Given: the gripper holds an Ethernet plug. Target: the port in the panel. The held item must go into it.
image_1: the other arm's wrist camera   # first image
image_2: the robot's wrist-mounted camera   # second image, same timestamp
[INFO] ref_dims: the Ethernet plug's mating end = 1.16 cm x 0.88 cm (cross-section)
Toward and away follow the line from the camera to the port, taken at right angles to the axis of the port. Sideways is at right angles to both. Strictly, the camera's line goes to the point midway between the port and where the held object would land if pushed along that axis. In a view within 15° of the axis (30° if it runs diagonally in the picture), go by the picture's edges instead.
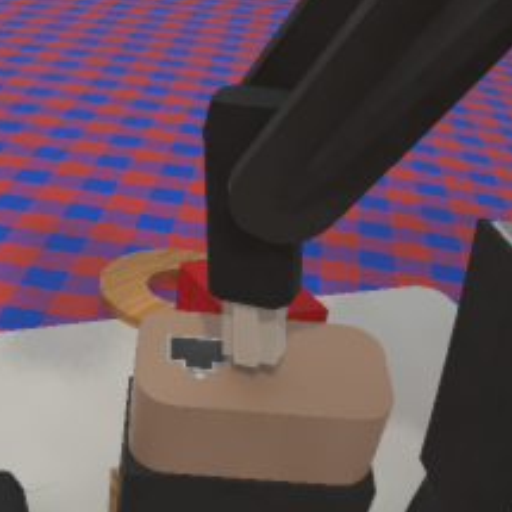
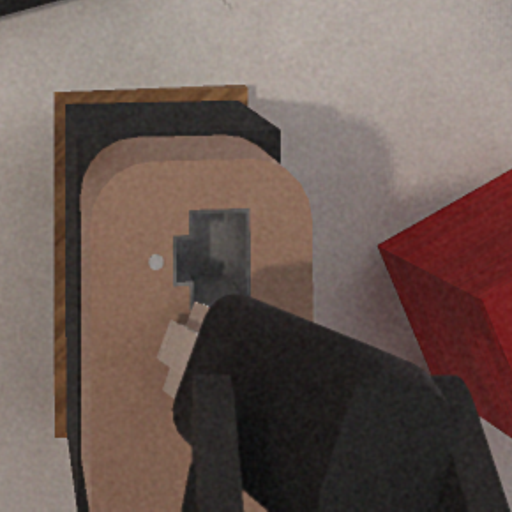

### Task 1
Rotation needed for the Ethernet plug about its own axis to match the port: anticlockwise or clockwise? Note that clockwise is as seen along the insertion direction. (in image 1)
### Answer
Anticlockwise
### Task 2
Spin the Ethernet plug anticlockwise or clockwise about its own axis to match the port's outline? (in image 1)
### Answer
Anticlockwise
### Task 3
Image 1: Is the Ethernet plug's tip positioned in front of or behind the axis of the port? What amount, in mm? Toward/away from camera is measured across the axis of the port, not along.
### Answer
In front, 1.3 mm
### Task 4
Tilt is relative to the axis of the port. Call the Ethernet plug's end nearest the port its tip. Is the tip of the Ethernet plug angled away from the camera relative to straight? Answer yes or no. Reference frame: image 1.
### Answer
no
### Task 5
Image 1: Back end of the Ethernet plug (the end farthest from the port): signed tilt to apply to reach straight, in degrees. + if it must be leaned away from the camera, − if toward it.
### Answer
-7.2°
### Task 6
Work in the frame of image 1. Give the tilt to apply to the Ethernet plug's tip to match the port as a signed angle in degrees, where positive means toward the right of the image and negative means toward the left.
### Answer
-9.0°
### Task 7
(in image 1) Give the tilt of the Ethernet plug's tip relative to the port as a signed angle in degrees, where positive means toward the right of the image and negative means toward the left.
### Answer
+9.0°
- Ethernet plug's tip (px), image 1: [254, 352]
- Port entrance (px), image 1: [198, 350]
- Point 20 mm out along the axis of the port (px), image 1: [210, 275]
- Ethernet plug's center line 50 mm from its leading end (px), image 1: [253, 125]
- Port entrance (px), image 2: [219, 259]
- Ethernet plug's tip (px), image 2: [200, 353]
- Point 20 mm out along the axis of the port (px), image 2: [249, 302]
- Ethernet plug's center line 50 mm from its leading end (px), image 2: [361, 450]
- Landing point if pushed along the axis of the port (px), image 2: [196, 345]
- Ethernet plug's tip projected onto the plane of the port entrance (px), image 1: [251, 364]
